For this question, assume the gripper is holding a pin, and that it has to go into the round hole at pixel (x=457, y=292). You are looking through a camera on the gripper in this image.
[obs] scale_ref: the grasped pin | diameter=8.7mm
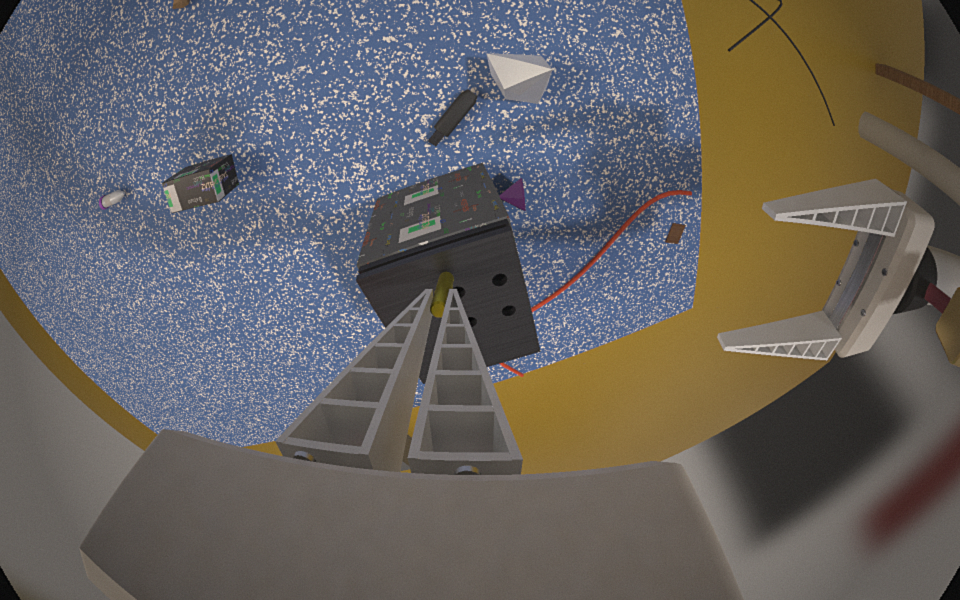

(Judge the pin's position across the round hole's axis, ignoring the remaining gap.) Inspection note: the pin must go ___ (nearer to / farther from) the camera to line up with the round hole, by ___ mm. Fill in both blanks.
Farther from, 14 mm
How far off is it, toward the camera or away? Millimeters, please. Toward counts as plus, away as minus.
+14 mm
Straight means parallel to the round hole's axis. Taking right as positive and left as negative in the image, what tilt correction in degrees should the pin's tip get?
-7°
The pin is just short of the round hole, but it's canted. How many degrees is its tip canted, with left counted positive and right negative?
-7°
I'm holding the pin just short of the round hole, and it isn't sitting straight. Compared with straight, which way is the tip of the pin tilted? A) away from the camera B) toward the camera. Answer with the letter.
A
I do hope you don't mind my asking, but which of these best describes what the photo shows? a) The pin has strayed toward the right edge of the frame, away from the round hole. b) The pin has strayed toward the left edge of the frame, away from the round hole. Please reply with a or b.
b
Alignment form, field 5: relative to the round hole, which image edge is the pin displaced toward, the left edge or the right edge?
Left edge
